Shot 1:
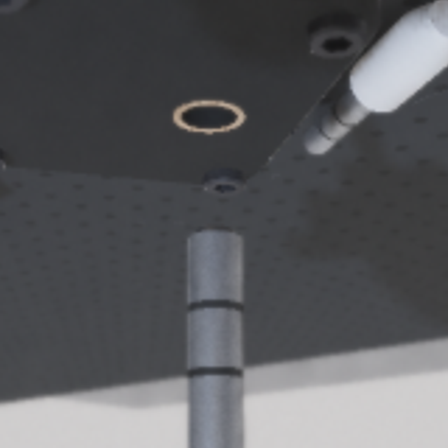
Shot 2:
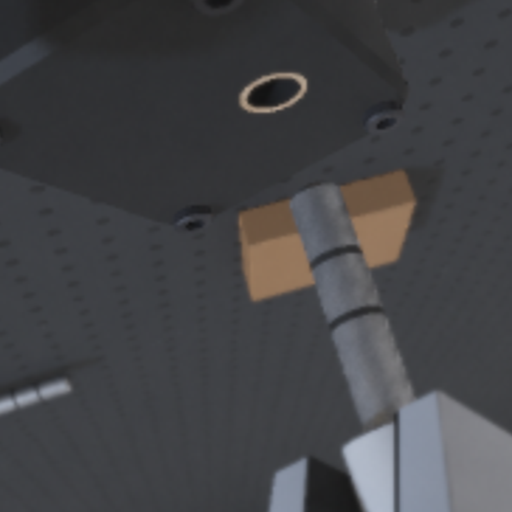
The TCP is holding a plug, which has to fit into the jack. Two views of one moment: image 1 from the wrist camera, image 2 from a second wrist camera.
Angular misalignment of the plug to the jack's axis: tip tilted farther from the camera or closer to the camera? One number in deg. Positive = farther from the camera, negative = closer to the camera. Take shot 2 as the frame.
-0.3

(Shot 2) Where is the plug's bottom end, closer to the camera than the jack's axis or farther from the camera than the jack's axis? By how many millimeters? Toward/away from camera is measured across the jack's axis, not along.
0 mm

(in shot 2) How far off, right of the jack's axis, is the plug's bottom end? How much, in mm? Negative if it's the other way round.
1

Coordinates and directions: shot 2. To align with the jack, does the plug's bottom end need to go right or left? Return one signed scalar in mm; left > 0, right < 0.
1
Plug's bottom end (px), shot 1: (214, 231)
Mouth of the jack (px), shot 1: (208, 117)
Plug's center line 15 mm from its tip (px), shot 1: (215, 357)
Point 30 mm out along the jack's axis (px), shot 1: (209, 361)
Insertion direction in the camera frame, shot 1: [-0.01, -0.96, 0.29]
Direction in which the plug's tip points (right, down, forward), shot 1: [-0.01, -0.96, 0.29]
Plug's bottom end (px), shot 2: (312, 190)
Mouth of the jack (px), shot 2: (273, 93)
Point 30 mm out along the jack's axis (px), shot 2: (346, 311)
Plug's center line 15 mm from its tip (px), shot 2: (351, 304)
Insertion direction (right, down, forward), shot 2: [-0.33, -0.86, 0.38]
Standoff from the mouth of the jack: 15 mm
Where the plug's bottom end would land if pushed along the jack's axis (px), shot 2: (278, 90)
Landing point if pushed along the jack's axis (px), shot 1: (214, 118)
